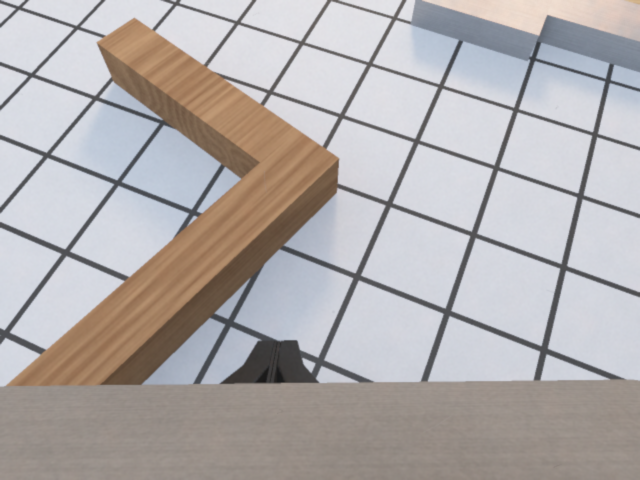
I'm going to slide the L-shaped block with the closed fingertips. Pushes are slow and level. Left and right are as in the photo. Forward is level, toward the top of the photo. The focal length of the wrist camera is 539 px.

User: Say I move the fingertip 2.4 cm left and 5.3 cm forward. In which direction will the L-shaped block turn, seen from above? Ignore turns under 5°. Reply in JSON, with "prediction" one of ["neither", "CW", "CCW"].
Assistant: {"prediction": "neither"}
